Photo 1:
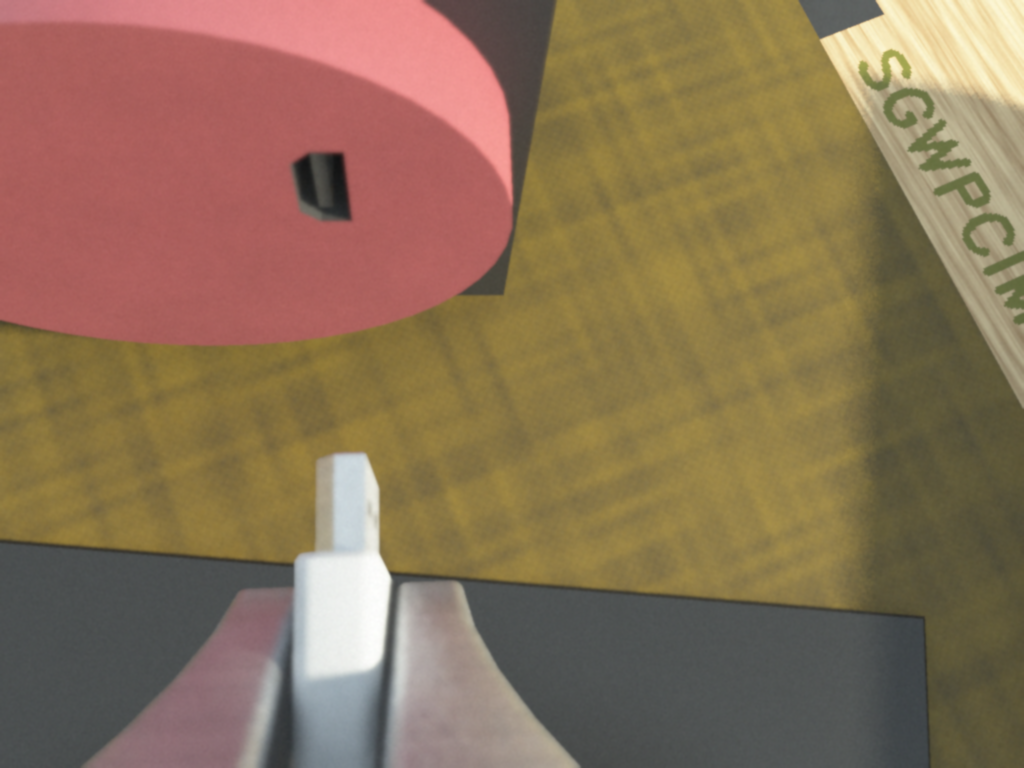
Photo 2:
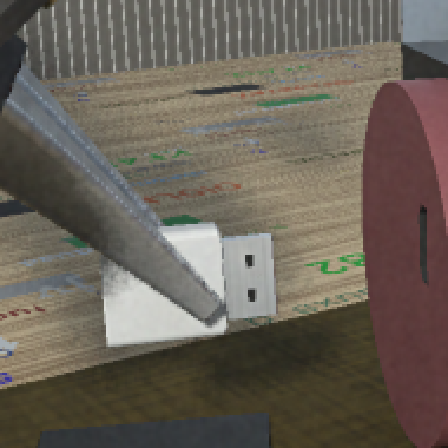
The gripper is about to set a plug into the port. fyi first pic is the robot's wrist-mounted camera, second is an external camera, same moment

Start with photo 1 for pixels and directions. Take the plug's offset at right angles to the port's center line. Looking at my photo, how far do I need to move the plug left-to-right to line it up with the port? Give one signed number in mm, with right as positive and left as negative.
-3 mm

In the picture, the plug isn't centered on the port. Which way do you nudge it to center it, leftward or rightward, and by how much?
Leftward, 3 mm

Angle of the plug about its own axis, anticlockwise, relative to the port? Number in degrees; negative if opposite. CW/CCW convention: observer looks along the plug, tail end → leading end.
3

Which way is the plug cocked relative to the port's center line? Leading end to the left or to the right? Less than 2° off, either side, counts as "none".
none

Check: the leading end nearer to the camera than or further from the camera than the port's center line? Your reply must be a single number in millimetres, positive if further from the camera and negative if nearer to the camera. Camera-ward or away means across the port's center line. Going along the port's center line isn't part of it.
2

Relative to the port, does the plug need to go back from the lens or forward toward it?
Forward toward the lens, 2 mm.
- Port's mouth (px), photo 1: (321, 188)
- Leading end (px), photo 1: (347, 470)
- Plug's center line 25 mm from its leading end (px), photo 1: (347, 753)
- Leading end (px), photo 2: (273, 272)
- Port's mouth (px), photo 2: (423, 243)
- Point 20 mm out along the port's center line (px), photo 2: (315, 253)
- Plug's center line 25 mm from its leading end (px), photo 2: (126, 288)
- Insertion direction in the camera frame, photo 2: [0.96, -0.08, 0.27]
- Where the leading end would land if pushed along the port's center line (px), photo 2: (427, 257)
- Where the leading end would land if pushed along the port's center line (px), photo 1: (349, 197)

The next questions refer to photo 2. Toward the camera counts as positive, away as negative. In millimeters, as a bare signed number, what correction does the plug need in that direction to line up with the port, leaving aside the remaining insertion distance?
-2

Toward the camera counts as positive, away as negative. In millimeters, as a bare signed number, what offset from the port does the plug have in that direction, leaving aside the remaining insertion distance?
2
